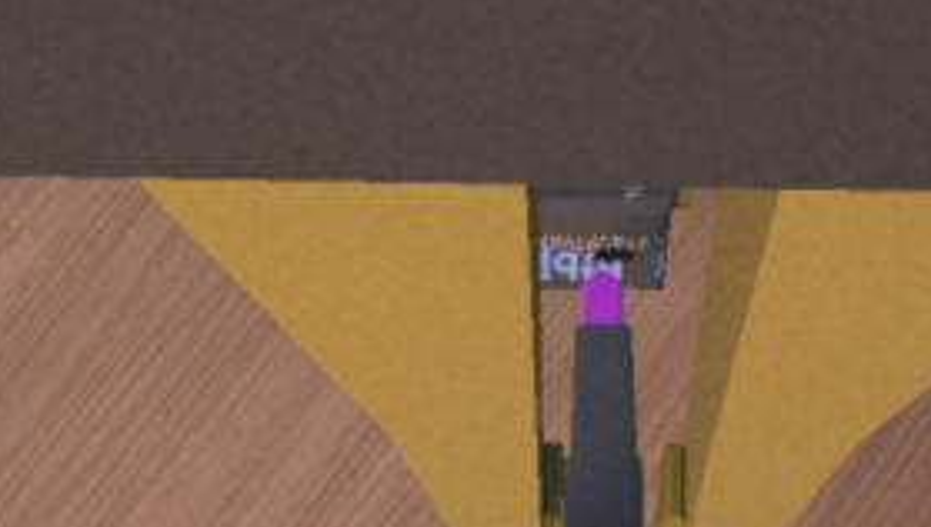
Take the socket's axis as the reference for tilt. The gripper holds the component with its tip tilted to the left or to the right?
The tip is tilted to the right.

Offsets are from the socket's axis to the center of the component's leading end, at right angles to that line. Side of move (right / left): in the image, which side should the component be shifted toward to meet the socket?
Right

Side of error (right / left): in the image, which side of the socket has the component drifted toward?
Left

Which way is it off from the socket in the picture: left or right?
Left

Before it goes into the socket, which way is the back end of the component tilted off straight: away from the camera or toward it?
The back end is tilted 3.4° away from the camera.

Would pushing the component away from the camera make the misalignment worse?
No

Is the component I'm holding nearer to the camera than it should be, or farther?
It's nearer than it should be.

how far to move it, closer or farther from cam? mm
farther, 4.0 mm
